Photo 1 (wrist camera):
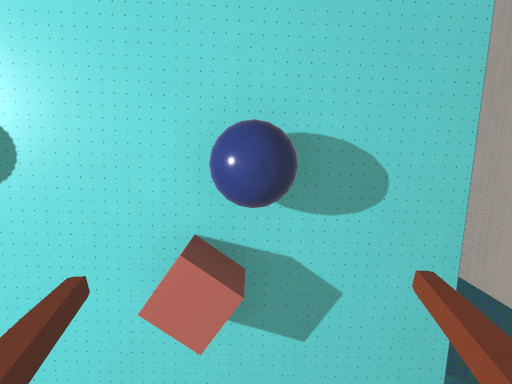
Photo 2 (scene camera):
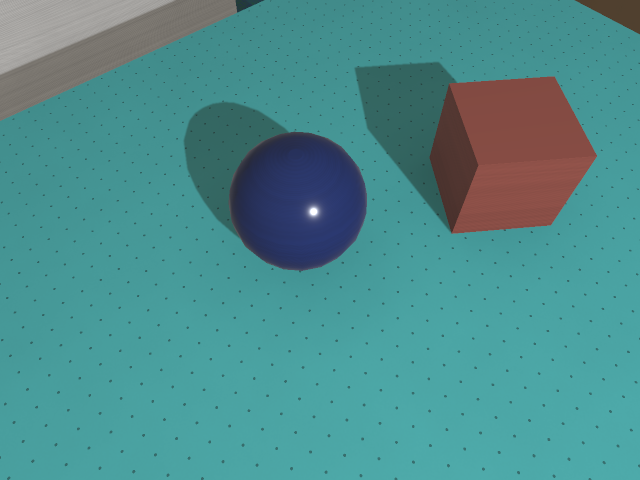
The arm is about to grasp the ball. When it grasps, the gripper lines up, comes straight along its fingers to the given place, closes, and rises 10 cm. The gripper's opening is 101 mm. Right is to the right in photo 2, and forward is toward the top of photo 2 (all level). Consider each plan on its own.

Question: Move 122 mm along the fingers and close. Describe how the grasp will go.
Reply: It's held firmly, and lifts cleanly.

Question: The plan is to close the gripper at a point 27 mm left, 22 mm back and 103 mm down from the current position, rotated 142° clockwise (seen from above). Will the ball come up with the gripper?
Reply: Yes.

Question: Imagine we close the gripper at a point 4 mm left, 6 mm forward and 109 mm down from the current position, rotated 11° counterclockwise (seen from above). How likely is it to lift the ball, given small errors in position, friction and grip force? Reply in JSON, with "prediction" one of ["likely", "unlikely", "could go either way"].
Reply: {"prediction": "unlikely"}

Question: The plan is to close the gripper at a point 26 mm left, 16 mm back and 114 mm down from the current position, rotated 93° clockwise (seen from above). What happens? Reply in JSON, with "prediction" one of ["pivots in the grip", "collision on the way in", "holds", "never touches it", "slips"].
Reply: {"prediction": "holds"}

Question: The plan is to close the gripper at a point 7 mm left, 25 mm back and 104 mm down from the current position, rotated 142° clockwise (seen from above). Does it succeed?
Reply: Yes.

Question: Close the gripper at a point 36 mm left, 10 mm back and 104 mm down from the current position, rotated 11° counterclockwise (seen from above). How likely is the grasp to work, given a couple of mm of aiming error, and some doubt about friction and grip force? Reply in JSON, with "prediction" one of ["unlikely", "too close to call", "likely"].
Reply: {"prediction": "likely"}

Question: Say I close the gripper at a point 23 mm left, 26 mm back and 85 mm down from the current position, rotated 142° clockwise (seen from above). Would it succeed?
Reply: No.
